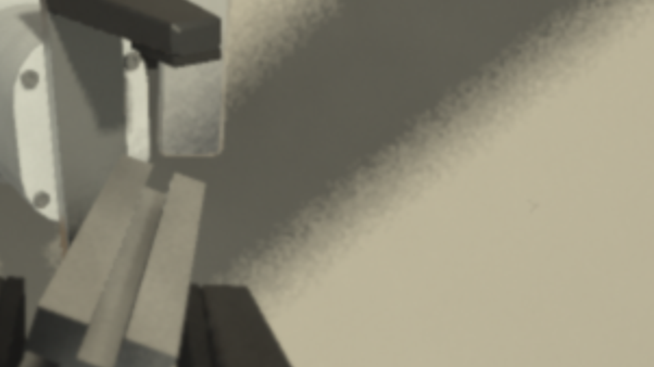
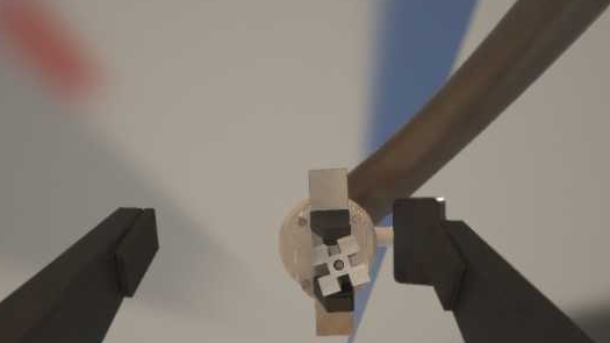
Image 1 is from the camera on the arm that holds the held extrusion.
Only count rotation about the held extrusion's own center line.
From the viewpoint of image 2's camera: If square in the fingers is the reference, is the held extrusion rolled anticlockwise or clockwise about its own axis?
anticlockwise

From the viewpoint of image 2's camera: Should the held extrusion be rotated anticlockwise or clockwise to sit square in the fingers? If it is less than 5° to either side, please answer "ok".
clockwise

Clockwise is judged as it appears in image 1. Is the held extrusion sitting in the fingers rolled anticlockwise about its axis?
no
